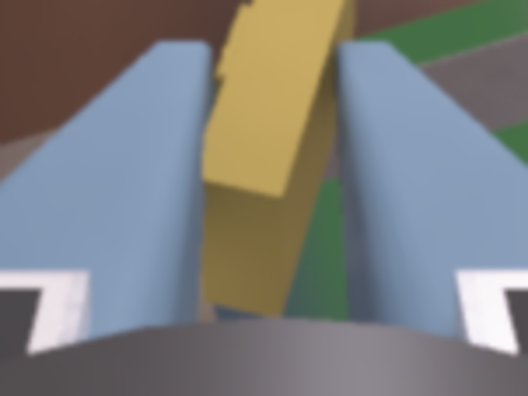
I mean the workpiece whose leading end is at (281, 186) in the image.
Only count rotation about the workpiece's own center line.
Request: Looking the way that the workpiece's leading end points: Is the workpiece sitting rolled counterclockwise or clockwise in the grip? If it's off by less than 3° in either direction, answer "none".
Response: clockwise
